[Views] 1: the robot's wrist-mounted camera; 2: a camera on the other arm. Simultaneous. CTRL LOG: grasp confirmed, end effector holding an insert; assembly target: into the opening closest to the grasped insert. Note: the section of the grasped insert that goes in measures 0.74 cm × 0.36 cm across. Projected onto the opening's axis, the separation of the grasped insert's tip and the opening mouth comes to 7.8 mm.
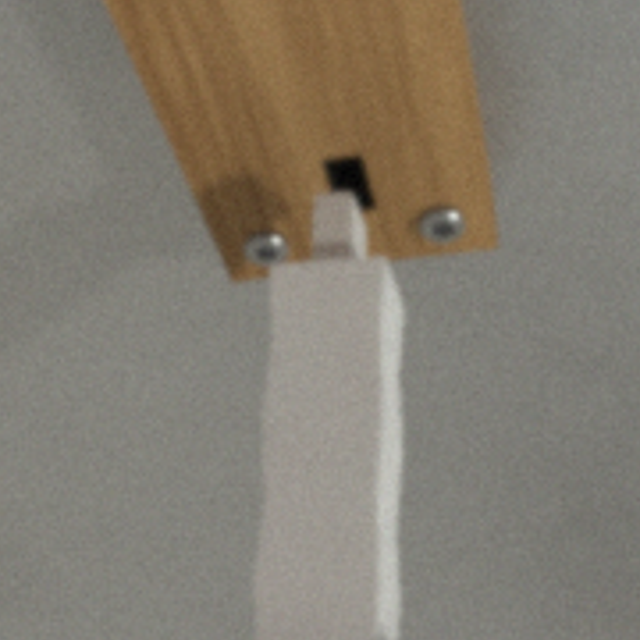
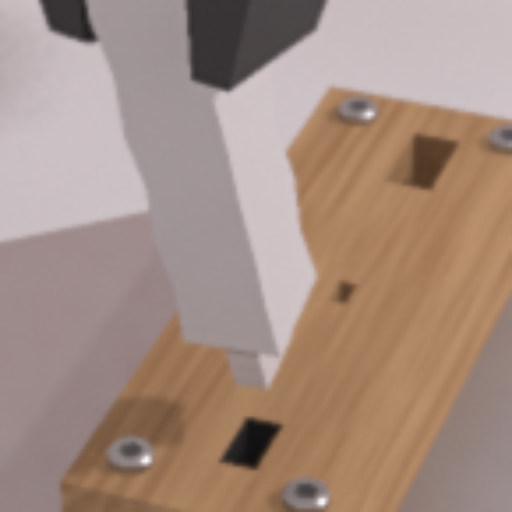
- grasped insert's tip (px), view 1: [341, 211]
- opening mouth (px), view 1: [349, 185]
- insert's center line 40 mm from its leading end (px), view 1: [329, 621]
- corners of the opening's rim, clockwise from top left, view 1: [320, 160], [362, 154], [377, 209], [338, 214]
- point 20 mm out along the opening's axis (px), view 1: [350, 333]
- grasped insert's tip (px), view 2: [264, 361]
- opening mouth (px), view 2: [251, 443]
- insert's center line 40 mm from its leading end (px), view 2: [192, 84]
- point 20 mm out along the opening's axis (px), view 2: [248, 287]
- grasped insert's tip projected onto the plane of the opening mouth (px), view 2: [265, 420]
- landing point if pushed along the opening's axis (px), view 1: [341, 157]

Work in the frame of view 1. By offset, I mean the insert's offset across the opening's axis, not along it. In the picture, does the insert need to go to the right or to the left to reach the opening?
It needs to go to the right.

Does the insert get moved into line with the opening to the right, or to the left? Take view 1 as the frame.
right

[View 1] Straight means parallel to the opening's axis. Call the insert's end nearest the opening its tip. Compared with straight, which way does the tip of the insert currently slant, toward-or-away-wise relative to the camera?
Toward the camera

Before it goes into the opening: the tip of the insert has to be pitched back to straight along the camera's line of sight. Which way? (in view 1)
Away from the lens

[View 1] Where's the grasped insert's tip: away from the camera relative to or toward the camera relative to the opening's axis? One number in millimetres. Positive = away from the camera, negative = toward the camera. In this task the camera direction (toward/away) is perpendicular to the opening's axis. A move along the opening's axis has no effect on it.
-3.9

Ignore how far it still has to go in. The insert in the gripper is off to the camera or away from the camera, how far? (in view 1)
To the camera, 3.9 mm.

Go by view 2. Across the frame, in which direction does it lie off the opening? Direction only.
right

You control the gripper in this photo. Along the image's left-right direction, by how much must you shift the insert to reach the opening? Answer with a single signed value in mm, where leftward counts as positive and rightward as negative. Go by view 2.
+1.5 mm
